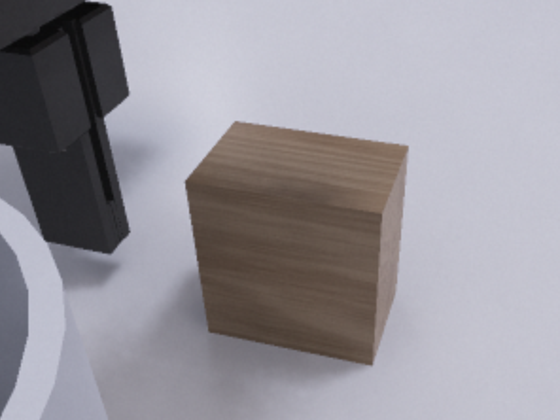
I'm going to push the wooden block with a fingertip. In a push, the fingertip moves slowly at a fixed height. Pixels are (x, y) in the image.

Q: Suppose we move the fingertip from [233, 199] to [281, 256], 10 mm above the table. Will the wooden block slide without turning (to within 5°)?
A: No
